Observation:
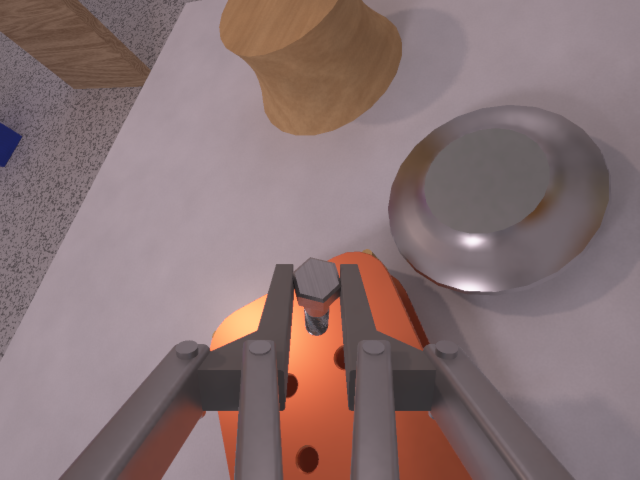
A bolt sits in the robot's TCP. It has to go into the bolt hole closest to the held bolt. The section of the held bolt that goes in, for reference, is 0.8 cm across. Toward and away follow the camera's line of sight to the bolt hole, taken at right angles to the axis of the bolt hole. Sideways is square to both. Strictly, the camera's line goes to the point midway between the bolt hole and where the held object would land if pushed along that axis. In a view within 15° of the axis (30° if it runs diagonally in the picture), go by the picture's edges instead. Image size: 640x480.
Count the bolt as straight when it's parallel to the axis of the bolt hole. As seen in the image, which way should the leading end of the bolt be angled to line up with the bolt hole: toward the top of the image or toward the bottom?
top
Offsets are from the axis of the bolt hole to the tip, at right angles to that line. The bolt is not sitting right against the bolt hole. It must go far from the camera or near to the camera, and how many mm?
Near to the camera, by 3 mm.
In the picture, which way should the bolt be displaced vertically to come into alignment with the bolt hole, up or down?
Down
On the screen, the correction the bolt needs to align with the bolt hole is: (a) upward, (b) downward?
(b) downward
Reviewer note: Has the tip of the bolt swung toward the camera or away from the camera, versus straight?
The tip has swung 21° away from the camera.
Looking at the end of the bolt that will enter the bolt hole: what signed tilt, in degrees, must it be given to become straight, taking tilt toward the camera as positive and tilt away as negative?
21°
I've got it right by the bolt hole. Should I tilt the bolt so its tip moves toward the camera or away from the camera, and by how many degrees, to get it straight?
Tip toward the camera, 21°
